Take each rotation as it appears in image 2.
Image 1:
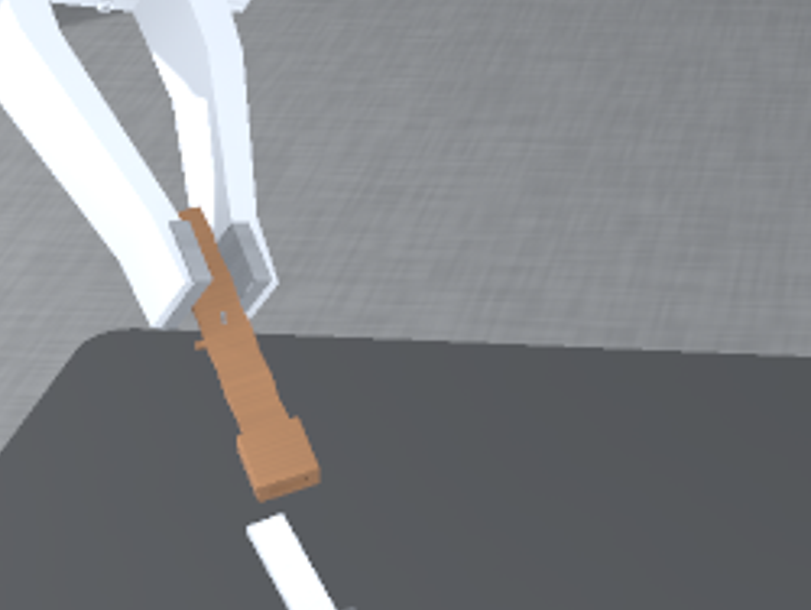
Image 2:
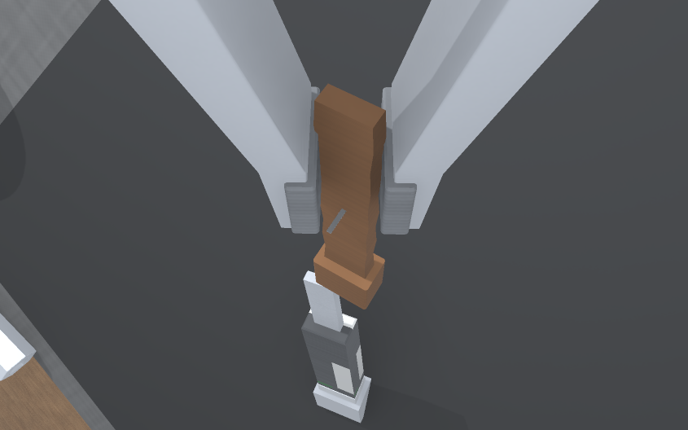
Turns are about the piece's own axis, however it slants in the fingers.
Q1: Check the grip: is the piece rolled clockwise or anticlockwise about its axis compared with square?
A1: clockwise
